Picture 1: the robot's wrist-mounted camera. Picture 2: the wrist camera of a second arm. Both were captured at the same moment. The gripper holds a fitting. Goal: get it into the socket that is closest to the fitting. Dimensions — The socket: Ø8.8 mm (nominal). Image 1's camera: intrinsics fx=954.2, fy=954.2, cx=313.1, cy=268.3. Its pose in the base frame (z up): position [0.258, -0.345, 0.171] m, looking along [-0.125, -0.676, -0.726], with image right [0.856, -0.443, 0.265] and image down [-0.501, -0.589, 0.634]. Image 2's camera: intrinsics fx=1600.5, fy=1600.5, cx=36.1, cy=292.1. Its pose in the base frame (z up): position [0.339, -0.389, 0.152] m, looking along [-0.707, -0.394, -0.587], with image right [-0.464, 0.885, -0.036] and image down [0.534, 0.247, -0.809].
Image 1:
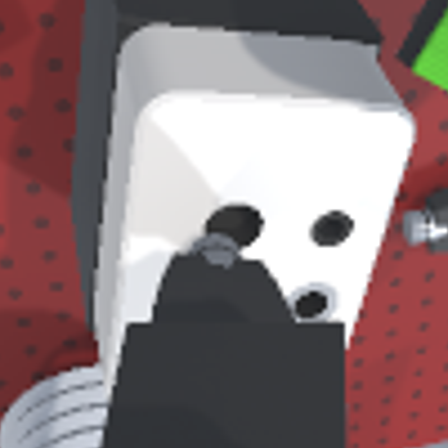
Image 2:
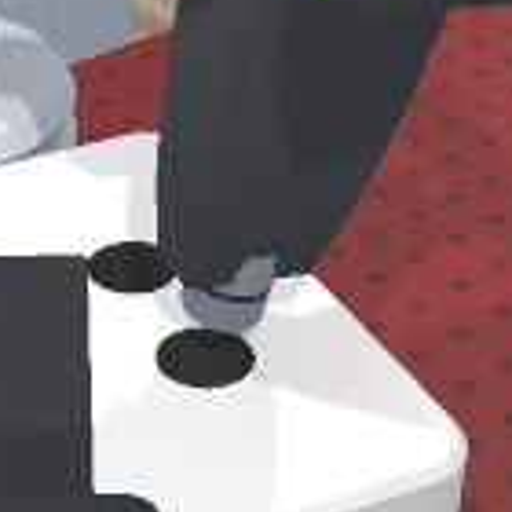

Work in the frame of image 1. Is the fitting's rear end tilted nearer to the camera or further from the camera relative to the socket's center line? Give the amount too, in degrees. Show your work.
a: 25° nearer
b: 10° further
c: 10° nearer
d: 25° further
If it were straight, the fitting would be seen about 41° from end-on
It's seen about 31° from end-on
Its rear end leans 41 - 31 = 10° nearer to the camera, so its tip points further from the camera
=> c
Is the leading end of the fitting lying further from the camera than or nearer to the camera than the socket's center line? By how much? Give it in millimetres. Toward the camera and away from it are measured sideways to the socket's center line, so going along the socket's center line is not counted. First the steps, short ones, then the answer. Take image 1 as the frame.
Image 1: tip at (214, 255), socket at (233, 228)
Image 2: tip at (220, 306), socket at (204, 356)
Let g be the gap along the axis, d the offset away from image 1's camera, and s the offset to the right in image 1
s ≈ -3.9 mm
In image 1 it looks 2.9 mm out along the axis: 0.64 g + 0.77 d + 0.02 s = 2.9
In image 2 it looks 1.3 mm across the axis (right is positive): -0.78 d - 0.63 s = 1.3
Solving: g = 2.9 mm, d = 1.5 mm
=> further, 1.5 mm
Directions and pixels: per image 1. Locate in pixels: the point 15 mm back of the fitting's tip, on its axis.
(219, 313)
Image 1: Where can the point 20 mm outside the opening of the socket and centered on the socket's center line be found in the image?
(264, 319)
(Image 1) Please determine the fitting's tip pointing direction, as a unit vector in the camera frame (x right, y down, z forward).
[-0.13, -0.53, 0.84]
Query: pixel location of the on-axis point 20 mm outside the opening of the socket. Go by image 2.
(211, 166)
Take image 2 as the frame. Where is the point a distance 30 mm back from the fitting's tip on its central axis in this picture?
(308, 17)
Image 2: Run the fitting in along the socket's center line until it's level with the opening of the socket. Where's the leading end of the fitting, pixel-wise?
(219, 330)
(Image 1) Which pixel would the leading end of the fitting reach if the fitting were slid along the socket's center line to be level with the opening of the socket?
(210, 243)
